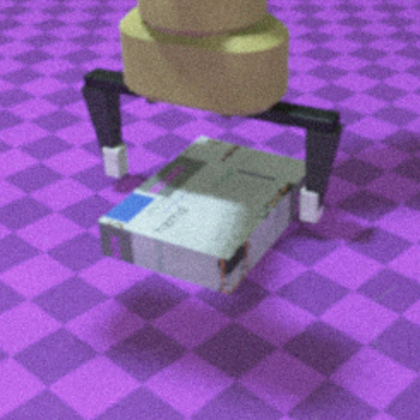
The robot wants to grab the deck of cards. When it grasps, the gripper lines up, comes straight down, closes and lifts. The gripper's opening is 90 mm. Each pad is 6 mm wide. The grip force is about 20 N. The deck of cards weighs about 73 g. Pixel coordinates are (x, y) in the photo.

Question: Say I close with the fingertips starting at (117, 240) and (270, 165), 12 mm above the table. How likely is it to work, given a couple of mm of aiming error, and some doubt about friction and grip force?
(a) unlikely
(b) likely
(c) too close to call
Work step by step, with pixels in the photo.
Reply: Way in: a finger hits the deck of cards at (266, 153).
Answer: a
